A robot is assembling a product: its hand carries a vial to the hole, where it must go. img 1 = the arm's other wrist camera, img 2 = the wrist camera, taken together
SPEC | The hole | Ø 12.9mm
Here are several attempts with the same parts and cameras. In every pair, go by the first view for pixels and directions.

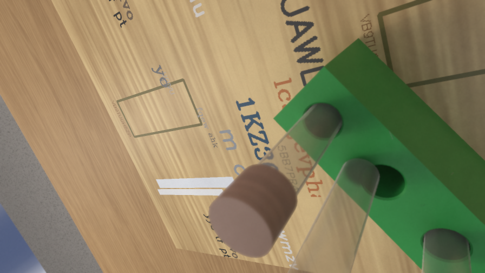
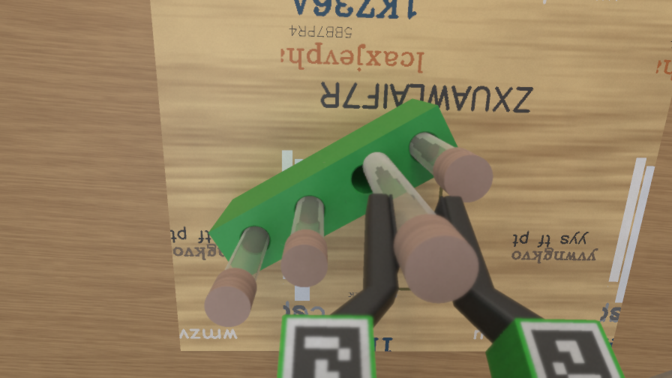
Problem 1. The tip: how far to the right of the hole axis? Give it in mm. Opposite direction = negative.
-7.4

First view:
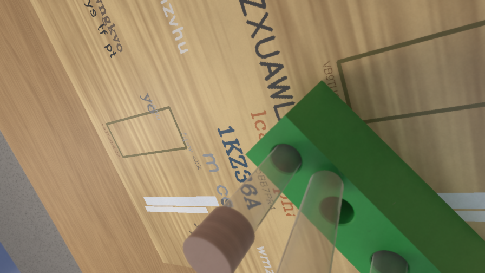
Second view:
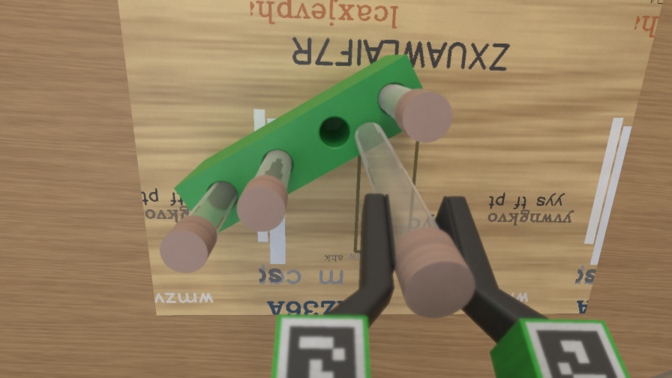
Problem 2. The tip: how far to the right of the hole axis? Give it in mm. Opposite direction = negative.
-7.2

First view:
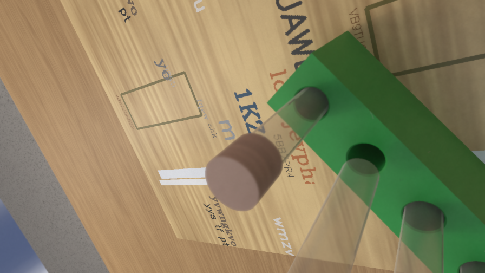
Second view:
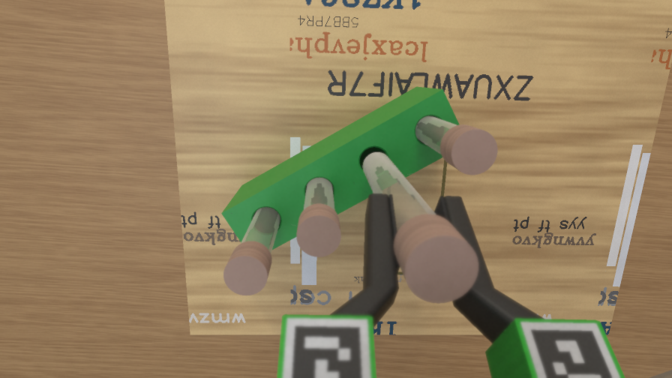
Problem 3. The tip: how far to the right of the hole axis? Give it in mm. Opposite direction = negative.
0.0
